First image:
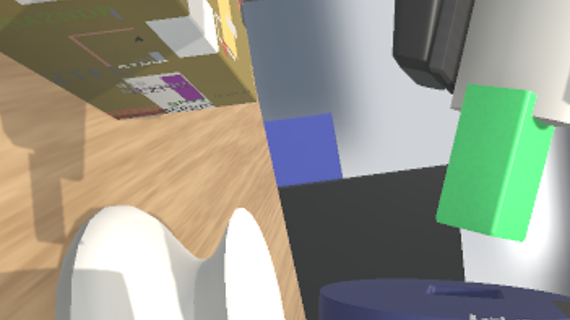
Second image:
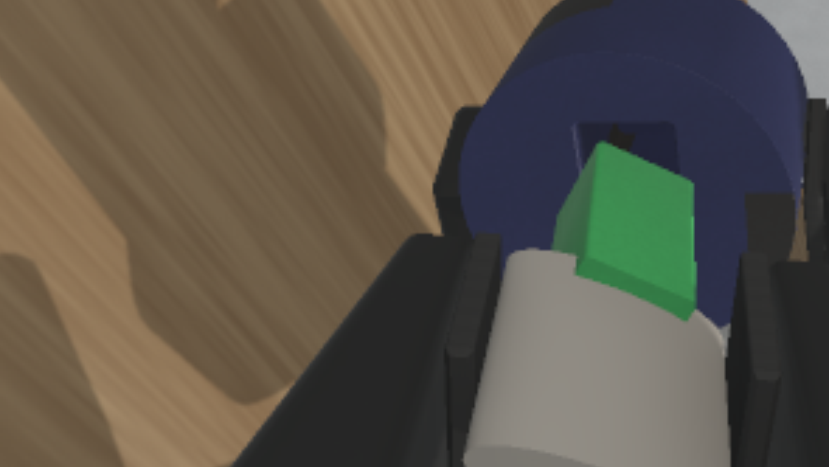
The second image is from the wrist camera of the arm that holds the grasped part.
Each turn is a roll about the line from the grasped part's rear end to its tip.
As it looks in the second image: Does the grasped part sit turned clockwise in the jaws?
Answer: yes
